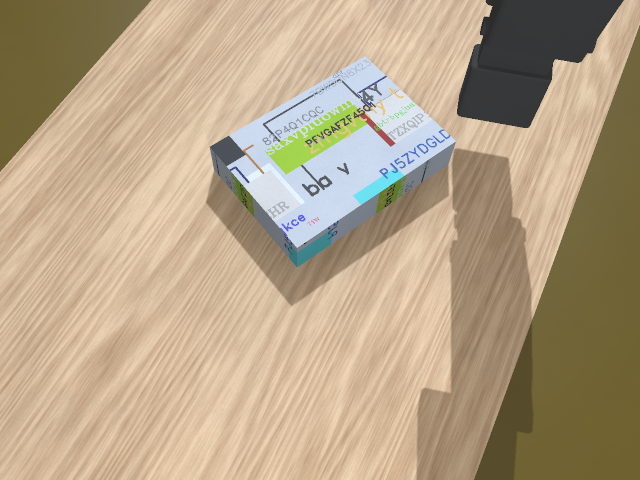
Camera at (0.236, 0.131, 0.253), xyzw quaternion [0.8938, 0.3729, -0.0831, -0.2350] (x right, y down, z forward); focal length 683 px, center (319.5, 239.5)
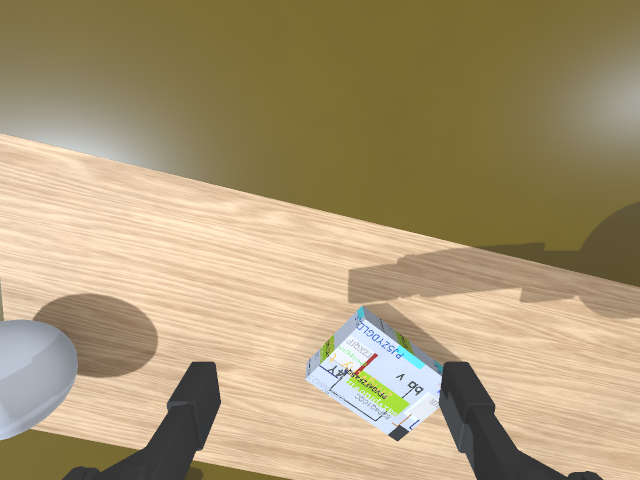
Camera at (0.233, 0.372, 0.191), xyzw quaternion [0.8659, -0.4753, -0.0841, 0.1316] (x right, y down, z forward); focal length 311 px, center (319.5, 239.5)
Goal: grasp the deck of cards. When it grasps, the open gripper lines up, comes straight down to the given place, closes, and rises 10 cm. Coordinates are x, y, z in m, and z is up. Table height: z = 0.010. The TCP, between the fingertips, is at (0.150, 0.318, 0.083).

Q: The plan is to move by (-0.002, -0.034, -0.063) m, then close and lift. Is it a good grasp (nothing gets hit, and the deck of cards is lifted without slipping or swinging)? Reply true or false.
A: false
